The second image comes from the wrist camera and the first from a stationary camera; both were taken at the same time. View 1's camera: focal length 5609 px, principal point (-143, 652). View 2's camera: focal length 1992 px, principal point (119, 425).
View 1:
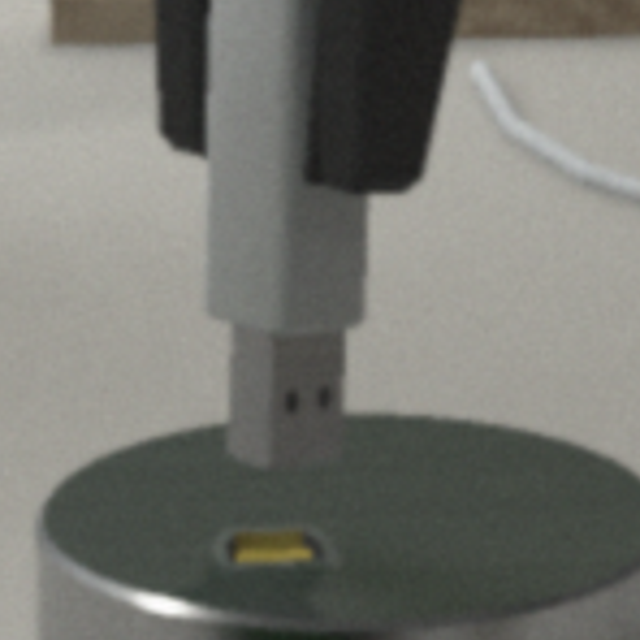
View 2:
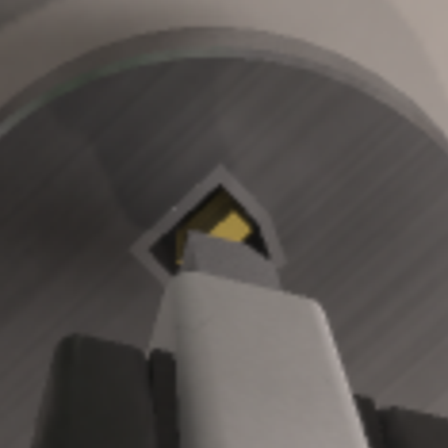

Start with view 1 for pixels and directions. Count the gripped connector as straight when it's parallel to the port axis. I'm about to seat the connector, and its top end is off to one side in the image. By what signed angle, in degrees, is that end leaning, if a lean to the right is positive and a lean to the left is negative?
2°

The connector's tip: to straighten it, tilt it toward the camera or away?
Away, by 7°.

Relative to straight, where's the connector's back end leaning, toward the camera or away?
It's leaning away from the camera.

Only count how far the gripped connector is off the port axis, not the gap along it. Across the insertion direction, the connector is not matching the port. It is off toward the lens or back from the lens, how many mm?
Back from the lens, 1.1 mm.
